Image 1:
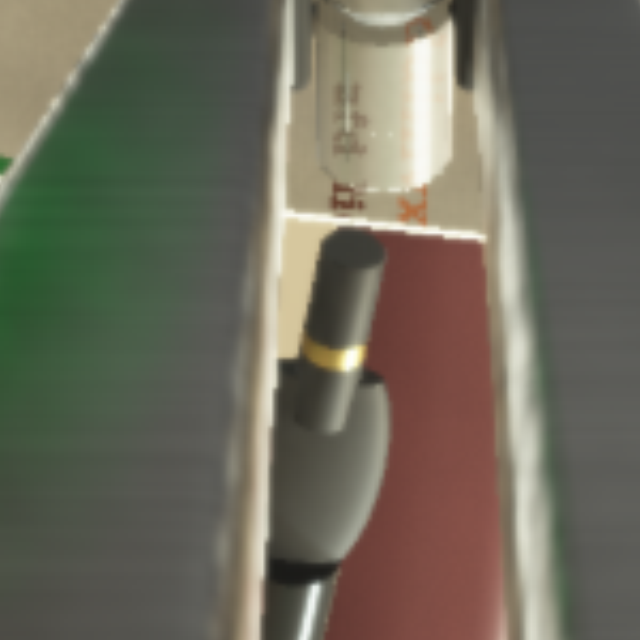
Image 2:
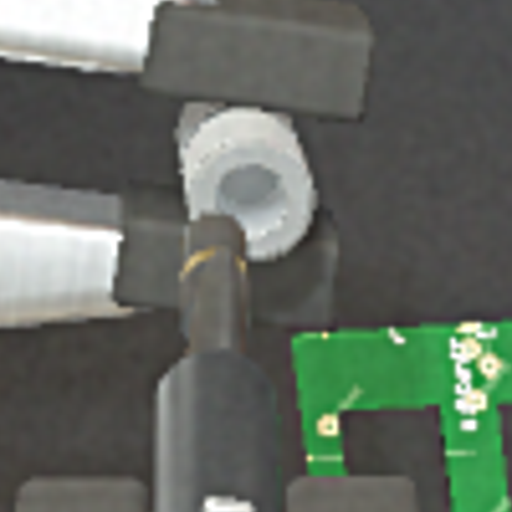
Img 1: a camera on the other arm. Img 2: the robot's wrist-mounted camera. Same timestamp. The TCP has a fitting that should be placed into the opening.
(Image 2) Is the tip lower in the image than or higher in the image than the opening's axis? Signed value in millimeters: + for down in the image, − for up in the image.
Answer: 1
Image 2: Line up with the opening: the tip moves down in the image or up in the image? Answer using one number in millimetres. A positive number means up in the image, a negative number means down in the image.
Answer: 1
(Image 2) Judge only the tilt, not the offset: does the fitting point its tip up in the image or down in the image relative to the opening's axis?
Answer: up
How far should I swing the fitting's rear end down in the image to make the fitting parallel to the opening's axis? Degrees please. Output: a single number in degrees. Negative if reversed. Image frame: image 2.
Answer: -9.9
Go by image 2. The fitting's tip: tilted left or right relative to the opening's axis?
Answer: right
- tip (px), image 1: (353, 248)
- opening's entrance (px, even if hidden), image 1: (383, 156)
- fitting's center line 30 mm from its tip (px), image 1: (272, 630)
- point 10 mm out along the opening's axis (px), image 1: (383, 293)
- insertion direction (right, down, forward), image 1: [0.00, -0.90, -0.44]
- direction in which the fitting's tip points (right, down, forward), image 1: [0.18, -0.89, -0.43]
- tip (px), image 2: (214, 240)
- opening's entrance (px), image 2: (251, 201)
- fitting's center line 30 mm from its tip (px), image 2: (216, 463)
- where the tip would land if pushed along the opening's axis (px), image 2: (211, 223)
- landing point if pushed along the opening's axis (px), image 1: (353, 179)
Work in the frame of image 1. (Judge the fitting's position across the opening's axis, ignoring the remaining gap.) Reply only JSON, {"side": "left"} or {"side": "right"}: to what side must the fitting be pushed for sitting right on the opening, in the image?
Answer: {"side": "right"}
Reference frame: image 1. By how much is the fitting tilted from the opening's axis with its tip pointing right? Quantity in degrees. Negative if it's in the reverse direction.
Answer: 10.1
